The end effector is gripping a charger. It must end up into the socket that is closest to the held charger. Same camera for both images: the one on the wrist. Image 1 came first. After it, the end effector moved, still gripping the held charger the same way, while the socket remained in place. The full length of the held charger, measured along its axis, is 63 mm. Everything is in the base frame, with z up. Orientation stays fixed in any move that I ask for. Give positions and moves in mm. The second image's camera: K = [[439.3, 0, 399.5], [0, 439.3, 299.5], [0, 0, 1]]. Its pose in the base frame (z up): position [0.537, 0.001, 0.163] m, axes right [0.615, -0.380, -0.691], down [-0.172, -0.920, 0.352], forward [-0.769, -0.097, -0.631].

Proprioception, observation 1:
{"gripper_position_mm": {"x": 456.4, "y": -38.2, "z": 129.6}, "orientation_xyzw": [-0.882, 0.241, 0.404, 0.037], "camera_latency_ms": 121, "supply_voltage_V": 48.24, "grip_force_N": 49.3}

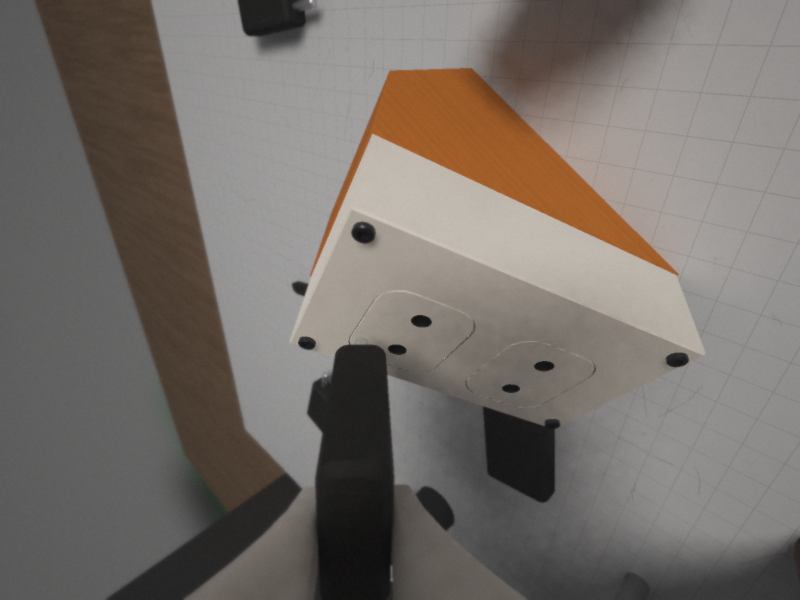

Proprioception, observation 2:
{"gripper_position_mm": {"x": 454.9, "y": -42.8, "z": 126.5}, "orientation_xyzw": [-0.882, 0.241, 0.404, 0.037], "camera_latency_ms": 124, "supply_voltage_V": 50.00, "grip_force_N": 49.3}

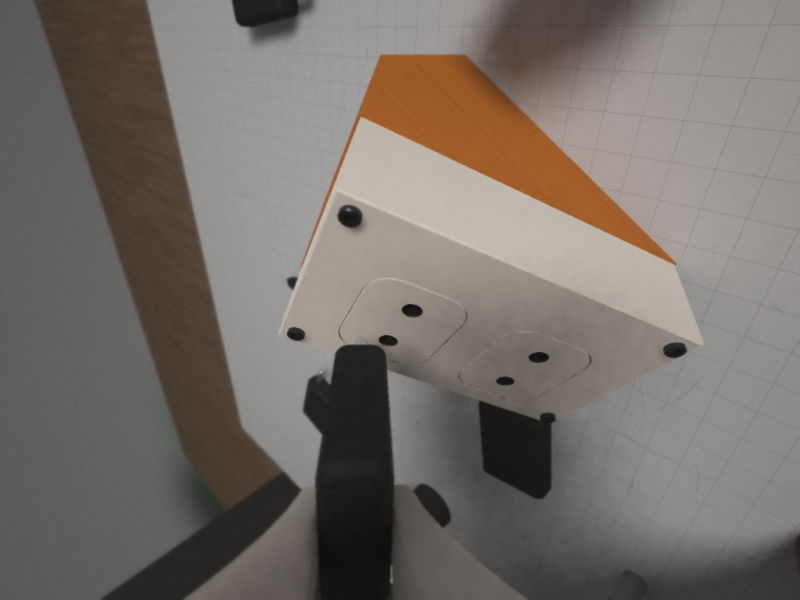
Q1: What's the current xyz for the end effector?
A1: {"x": 454.9, "y": -42.8, "z": 126.5}

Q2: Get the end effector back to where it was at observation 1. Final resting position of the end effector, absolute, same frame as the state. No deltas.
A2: {"x": 456.4, "y": -38.2, "z": 129.6}
